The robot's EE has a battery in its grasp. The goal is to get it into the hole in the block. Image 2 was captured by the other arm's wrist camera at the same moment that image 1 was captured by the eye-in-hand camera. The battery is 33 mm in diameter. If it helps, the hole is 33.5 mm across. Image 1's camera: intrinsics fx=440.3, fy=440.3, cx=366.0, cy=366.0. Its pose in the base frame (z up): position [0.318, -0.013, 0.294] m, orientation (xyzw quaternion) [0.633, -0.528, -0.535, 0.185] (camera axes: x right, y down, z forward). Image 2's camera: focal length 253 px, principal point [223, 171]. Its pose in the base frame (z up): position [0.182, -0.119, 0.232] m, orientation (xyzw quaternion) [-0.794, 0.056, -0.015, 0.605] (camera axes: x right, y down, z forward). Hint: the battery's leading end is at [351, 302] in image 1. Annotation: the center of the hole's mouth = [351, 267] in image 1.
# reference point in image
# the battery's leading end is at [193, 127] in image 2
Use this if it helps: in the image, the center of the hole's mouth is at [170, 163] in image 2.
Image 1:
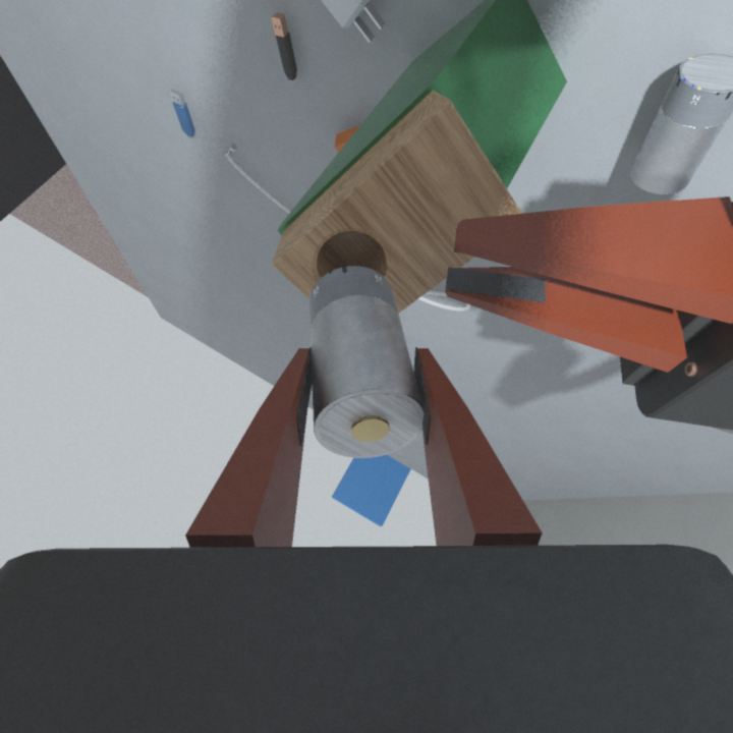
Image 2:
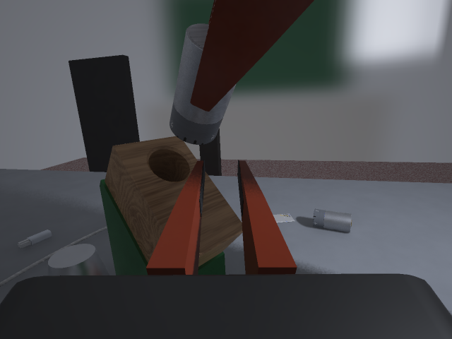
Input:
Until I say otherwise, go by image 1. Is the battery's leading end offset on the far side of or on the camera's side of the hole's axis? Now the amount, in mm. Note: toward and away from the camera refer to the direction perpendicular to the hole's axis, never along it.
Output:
3.5 mm to the camera's side

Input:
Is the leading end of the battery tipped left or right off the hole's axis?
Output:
left

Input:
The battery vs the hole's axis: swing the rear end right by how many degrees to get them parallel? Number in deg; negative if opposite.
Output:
-4.9

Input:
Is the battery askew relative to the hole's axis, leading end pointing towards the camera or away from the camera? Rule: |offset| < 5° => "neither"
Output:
towards
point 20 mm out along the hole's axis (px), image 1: [351, 286]
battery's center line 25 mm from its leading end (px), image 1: [358, 345]
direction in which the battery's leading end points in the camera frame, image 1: [-0.11, -0.71, 0.70]
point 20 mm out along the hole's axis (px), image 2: [179, 146]
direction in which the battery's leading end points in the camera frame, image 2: [-0.29, 0.60, 0.75]
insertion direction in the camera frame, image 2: [-0.44, 0.62, 0.65]
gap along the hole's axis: 40.6 mm
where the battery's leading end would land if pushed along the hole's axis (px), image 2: [174, 164]
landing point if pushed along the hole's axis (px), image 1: [351, 260]
